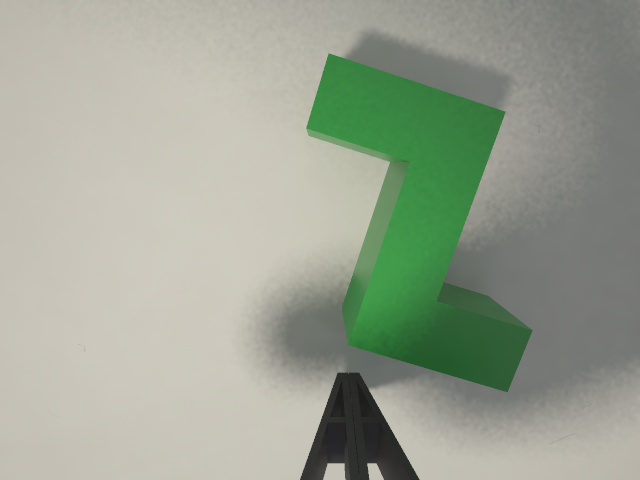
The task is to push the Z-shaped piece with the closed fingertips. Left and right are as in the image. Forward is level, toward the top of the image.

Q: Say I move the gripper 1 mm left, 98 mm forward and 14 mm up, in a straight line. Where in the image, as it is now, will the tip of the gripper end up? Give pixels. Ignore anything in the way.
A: (352, 74)

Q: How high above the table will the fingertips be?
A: 22 mm

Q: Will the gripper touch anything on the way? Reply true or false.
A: true
